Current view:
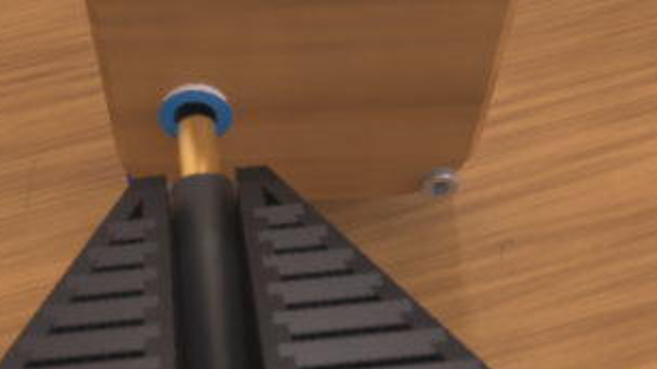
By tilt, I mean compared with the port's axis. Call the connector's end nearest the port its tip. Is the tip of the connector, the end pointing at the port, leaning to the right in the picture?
No

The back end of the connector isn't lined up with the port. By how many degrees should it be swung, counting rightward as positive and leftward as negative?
-5.1°

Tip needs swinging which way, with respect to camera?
Away from the camera.

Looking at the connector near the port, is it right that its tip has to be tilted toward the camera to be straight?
No

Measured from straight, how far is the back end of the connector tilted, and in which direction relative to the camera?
9.2°, away from the camera
